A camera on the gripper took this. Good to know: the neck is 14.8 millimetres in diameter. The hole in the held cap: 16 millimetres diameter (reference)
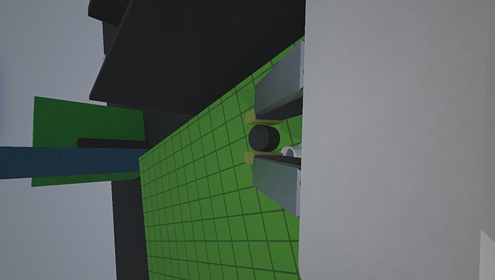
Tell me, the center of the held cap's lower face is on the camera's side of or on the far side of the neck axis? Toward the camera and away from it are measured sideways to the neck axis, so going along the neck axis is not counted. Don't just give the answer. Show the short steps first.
Leading end at (269, 139), neck at (287, 155)
Gap along the axis ≈ 7.8 mm
Pushed straight on, it lands at (275, 139)
Its miss has a component of 12.5 px away from the camera
Scale that way ≈ 1.0 px/mm
Offset = 12.5 / 1.0 = 12.5 mm
Answer: Far side
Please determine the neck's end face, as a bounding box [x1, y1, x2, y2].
[279, 146, 295, 164]
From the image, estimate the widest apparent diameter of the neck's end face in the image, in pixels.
18
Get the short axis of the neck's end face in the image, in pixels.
15
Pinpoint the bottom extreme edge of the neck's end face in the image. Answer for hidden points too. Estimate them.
(287, 164)
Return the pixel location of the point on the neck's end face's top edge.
(287, 146)
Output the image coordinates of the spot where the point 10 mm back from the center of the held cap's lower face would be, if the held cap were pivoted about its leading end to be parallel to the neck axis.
(262, 138)
